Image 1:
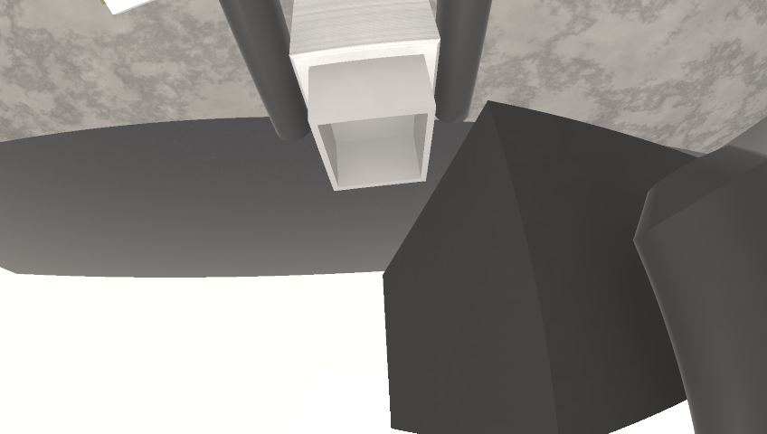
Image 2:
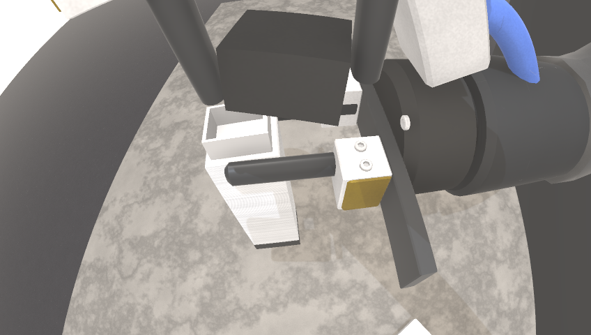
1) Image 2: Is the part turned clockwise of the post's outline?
Yes.

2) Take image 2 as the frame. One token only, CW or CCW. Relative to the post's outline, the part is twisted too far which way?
CW

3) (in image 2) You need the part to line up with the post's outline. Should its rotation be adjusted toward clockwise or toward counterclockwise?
It should be adjusted toward counterclockwise.

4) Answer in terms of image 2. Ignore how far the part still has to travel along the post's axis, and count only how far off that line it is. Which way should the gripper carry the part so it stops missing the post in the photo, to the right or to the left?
It should carry it to the left.

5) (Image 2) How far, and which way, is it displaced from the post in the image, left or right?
19 mm right

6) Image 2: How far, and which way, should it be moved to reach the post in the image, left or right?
19 mm left

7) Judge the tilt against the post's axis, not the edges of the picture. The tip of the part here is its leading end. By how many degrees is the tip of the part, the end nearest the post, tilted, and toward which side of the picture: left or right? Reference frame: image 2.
8° to the left

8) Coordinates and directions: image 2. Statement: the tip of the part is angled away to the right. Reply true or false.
false

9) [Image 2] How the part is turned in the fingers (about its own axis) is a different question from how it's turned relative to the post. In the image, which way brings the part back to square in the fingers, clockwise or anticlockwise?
anticlockwise

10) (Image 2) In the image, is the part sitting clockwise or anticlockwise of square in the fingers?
clockwise

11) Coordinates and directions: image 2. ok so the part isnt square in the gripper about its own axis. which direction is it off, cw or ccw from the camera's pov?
cw

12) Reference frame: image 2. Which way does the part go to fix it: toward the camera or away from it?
Away from the camera, 17 mm.

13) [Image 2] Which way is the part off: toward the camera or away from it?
Toward the camera, 17 mm.
